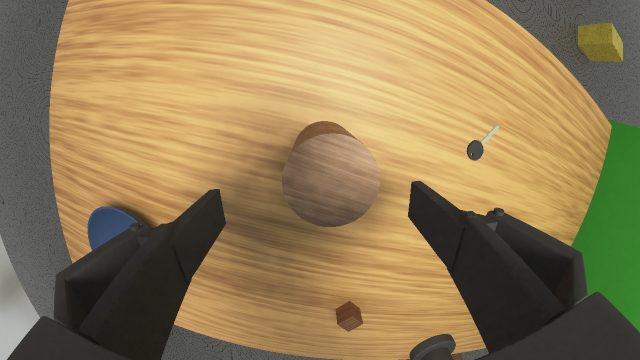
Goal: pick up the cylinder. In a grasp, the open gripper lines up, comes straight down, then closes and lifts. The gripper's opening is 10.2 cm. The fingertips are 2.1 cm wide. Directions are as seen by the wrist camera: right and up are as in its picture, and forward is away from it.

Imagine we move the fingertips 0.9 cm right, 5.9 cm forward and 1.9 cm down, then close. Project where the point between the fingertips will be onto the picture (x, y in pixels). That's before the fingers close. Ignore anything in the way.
(328, 221)

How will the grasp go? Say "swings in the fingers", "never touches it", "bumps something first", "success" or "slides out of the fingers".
never touches it

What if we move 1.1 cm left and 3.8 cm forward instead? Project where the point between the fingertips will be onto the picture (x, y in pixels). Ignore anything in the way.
(301, 198)

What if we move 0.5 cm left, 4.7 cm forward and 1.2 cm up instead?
(309, 180)

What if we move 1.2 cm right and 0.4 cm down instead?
(339, 211)

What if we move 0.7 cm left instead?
(303, 204)
